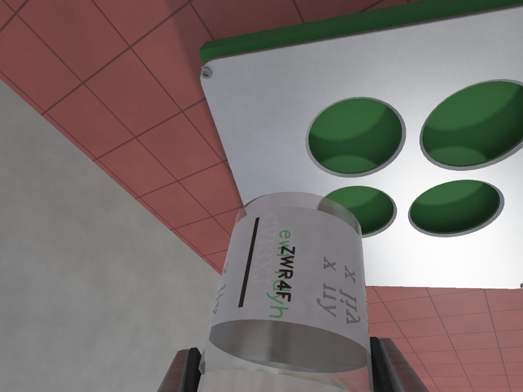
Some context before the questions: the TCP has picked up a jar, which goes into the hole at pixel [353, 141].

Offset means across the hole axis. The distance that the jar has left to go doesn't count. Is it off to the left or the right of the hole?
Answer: left

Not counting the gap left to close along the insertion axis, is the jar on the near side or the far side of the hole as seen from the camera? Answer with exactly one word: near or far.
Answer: near

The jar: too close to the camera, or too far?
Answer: Too close

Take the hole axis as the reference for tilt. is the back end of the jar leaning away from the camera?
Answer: yes

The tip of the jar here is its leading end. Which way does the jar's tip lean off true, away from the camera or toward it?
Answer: Toward
